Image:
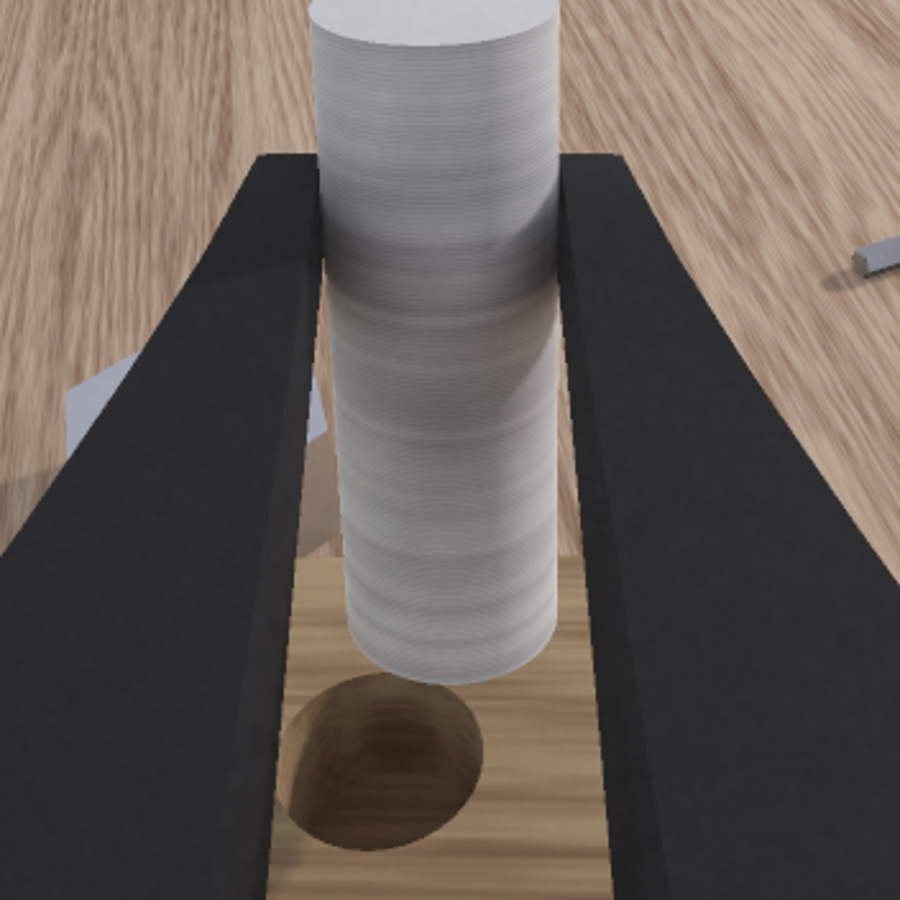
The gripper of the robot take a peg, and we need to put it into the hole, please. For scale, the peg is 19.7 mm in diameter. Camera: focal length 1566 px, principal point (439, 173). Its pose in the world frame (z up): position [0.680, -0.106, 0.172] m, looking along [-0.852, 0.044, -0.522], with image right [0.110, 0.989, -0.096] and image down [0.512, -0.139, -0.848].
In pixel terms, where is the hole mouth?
(378, 756)

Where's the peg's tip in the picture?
(452, 611)

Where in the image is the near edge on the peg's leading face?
(467, 683)

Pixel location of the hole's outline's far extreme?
(368, 674)

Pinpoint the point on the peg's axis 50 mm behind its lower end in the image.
(437, 117)

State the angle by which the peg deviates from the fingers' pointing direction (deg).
99°

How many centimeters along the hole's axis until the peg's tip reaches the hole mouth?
1.37 cm

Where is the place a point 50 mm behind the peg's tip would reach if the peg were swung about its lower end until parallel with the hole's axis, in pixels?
(392, 158)

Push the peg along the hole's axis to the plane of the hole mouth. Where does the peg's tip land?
(465, 708)

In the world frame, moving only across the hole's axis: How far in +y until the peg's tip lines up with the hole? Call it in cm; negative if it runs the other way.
-0.89

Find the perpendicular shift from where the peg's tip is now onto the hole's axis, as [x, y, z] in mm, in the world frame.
[4.0, -8.9, 0.0]

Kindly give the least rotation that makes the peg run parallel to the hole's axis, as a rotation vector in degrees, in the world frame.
[5, 7, 0]

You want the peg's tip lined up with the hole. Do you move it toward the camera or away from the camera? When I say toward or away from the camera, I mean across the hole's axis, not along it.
toward

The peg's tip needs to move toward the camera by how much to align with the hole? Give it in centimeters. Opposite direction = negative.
+0.38

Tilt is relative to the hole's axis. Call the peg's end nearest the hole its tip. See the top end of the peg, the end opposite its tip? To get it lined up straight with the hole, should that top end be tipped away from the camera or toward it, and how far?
Toward the camera, 7 degrees.

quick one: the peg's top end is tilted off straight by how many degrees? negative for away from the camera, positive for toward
-7°

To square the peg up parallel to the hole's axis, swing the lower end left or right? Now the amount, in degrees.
right, 5°

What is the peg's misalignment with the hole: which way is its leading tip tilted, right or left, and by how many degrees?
Left, 5 degrees

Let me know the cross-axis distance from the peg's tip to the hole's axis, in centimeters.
0.98 cm

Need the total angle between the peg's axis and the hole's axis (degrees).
9°
